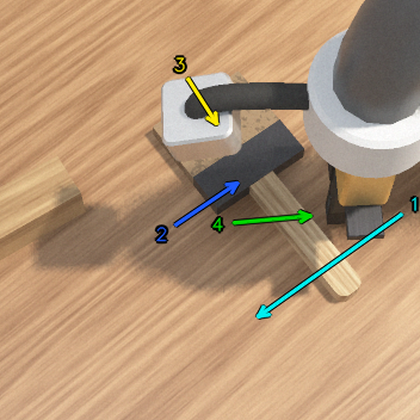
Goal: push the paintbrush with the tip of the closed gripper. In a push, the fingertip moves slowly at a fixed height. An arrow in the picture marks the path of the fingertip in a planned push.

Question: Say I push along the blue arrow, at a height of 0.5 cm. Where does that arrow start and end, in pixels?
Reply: From [175, 224] to [237, 183]

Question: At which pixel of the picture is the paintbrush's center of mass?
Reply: [251, 170]

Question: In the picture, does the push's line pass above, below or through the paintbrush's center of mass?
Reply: Through it

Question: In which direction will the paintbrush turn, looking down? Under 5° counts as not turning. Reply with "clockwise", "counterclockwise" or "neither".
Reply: neither
